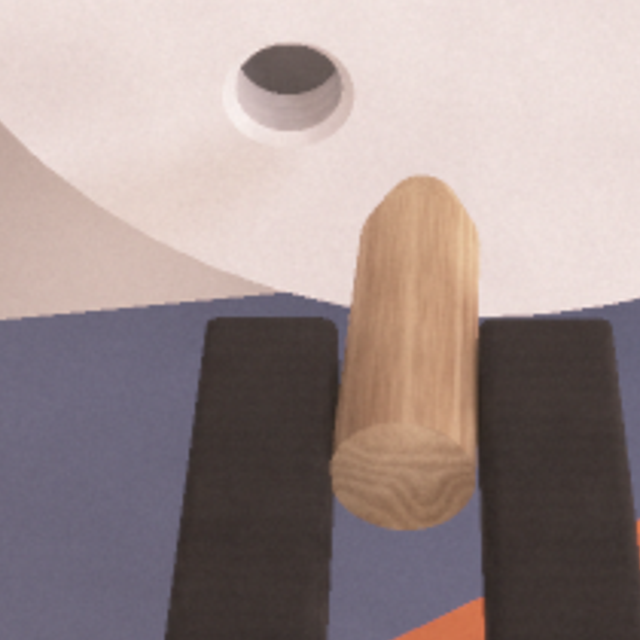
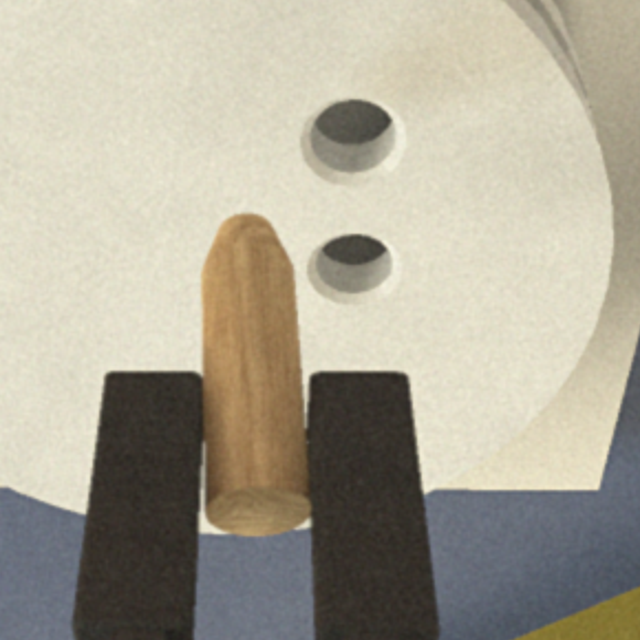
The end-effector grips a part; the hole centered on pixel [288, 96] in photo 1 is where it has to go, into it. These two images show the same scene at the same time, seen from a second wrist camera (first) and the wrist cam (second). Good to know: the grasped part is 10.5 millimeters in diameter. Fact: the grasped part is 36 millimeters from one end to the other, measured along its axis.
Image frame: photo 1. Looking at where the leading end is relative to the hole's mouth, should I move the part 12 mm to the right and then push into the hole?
Not yet. That move goes the wrong way. Tilt the part's tail end 6 degrees to the right and 9 degrees further from the camera, pivoting on its leading end. Move the part 12 mm to the left. Then push it straight in.
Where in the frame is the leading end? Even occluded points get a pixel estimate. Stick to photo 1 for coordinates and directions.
x=422, y=205
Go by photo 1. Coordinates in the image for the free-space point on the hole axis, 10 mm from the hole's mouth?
x=288, y=161
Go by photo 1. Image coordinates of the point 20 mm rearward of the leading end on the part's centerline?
x=412, y=340
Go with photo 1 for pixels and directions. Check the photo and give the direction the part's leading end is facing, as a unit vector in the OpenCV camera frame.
[0.09, -0.64, 0.77]
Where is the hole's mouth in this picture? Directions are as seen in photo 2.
x=353, y=142
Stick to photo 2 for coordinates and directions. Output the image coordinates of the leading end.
x=245, y=232
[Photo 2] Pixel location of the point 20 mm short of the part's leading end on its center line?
x=252, y=375
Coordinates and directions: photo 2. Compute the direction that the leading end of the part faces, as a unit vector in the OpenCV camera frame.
[-0.01, -0.85, 0.53]
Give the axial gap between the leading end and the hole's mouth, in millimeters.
18
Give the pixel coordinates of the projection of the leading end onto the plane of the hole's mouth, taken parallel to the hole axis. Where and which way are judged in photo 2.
x=255, y=143
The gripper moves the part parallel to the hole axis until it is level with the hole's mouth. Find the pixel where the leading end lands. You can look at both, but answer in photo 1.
x=411, y=87
